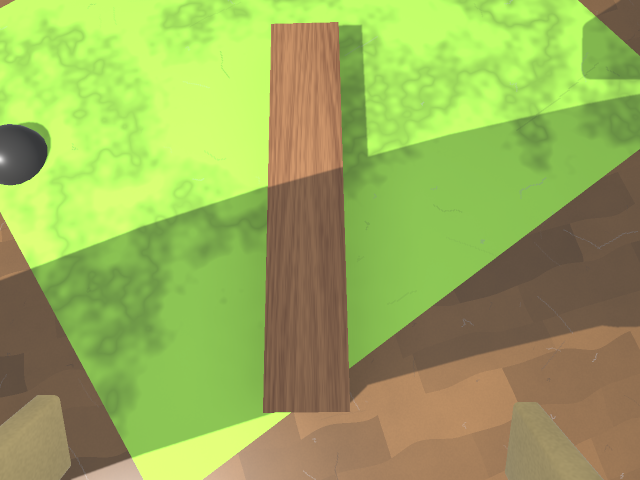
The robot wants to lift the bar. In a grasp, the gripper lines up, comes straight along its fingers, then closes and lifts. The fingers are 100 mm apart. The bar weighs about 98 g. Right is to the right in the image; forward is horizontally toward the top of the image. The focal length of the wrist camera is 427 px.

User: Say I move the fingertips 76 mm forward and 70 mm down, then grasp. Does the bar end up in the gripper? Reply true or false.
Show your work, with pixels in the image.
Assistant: Open fingertips: (189, 214) and (421, 215)
Their height above the table: 36 mm
Way in: clear.
Between the pads: nothing. They close 8 mm short of it.
Answer: false

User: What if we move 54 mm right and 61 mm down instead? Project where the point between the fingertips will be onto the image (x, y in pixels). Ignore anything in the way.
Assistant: (452, 407)

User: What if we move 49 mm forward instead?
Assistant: (288, 227)

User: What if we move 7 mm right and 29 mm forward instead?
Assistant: (317, 305)

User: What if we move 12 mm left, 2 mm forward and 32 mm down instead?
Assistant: (256, 410)
